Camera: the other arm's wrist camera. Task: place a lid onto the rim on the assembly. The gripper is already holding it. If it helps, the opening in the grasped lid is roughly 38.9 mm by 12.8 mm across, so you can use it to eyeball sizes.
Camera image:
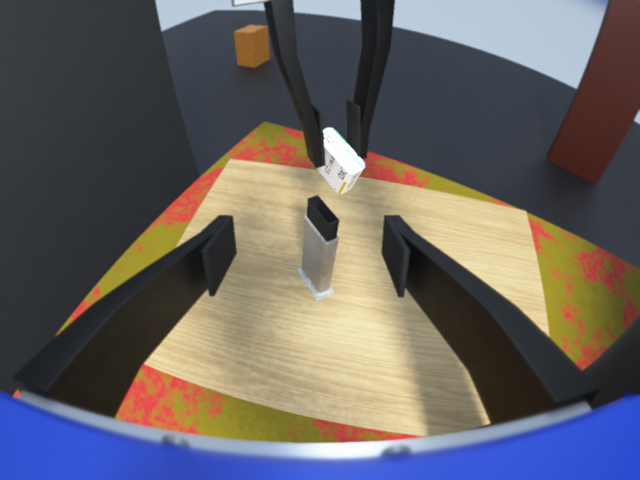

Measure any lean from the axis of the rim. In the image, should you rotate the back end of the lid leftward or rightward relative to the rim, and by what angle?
Leftward, 10°
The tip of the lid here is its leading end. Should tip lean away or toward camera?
toward
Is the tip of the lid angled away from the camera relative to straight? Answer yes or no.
yes
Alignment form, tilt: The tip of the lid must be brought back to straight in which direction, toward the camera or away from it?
The tip must be brought back 19° toward the camera.
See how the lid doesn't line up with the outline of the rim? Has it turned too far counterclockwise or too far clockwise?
counterclockwise
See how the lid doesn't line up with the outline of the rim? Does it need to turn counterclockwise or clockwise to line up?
clockwise
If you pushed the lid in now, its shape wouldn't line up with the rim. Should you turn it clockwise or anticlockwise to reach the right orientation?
Turn it clockwise.
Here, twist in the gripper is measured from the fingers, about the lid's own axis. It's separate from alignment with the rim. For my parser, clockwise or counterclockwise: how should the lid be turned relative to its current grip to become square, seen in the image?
clockwise
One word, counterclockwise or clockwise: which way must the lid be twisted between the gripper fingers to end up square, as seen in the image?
clockwise
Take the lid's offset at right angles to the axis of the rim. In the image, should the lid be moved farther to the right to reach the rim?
No
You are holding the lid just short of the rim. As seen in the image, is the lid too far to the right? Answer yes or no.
Yes
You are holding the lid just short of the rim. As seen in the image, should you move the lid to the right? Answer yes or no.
No
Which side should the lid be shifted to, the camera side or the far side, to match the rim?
The camera side, 10.3 mm.
